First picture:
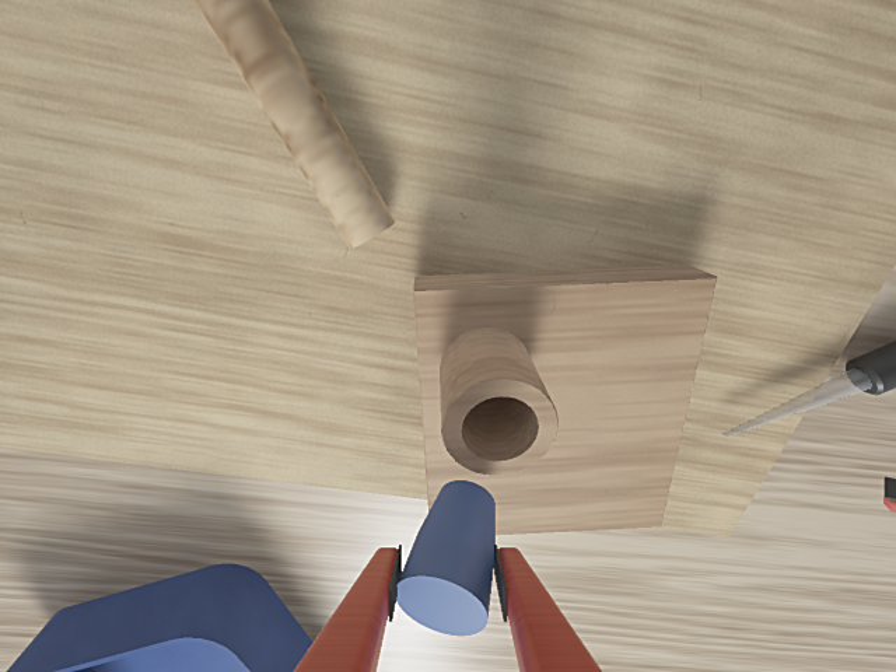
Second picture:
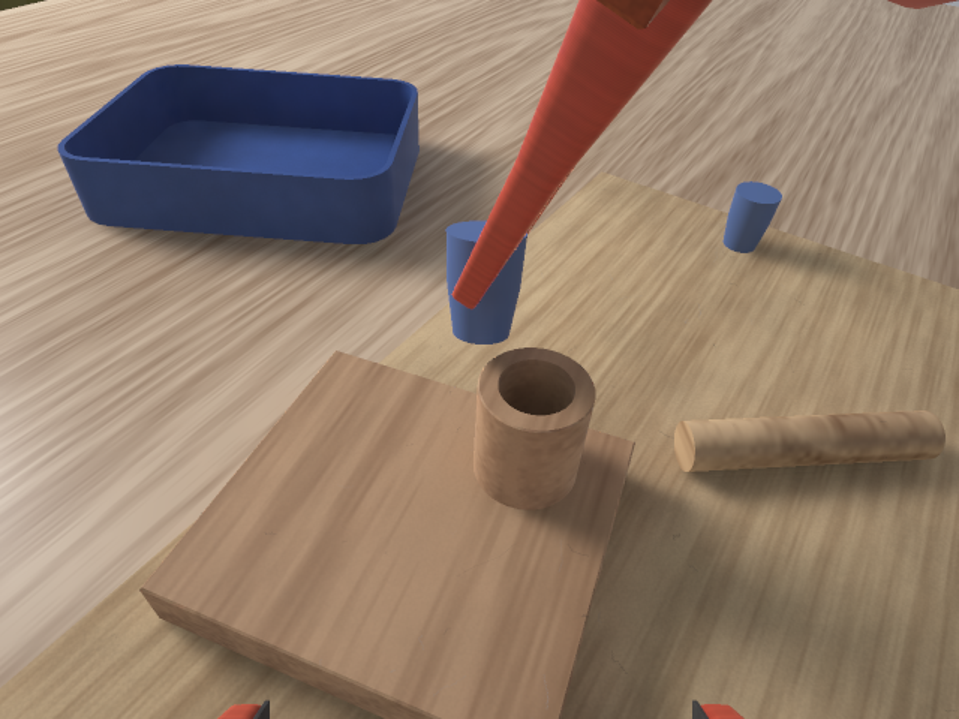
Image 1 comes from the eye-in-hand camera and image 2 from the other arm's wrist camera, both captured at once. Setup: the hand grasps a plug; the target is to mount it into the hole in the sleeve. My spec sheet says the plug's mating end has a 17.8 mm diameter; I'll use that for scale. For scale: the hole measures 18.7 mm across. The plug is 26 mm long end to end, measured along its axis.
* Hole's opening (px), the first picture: (500, 430)
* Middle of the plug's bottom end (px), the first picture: (467, 500)
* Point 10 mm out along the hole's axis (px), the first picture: (507, 457)
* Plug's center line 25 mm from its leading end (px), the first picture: (440, 603)
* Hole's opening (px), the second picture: (536, 386)
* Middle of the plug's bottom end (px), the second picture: (481, 332)
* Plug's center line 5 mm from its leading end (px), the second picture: (482, 314)
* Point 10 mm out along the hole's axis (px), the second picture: (541, 355)
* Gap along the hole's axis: 4.0 mm
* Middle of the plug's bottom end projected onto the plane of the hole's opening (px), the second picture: (480, 344)
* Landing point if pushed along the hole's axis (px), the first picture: (465, 489)
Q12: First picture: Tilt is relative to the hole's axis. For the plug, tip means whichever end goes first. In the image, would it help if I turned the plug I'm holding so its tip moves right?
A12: No
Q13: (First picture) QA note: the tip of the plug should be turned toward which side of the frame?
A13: Left
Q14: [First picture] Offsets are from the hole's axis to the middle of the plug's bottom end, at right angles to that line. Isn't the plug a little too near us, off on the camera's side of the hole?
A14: No
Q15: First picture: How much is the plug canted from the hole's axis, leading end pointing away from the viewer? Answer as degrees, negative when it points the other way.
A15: -3
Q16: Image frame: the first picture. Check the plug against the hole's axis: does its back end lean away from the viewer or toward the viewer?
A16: Away
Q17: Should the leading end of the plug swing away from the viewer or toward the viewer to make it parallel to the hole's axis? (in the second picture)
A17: Away
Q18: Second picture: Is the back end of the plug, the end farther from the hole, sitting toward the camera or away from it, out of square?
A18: Away from it
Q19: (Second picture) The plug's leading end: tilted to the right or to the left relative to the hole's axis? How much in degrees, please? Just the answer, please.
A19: Right, 1°
